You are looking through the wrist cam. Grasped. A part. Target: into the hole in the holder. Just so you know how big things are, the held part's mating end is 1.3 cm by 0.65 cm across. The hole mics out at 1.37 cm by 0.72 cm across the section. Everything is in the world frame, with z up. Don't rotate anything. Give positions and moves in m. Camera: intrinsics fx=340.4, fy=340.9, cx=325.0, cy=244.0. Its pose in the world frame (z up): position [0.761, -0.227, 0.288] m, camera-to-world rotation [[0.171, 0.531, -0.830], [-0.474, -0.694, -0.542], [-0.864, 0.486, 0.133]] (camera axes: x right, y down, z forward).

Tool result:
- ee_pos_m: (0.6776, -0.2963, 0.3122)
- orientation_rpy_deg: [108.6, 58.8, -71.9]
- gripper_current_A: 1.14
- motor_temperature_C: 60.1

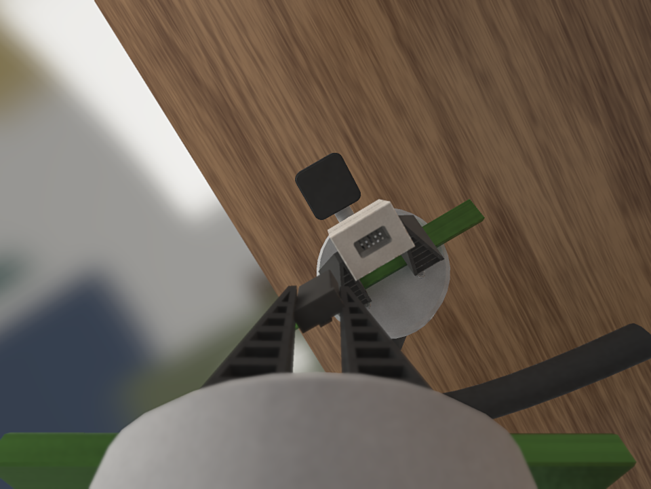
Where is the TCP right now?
(0.6776, -0.2963, 0.3122)
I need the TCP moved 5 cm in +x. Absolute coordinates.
(0.7276, -0.2963, 0.3122)
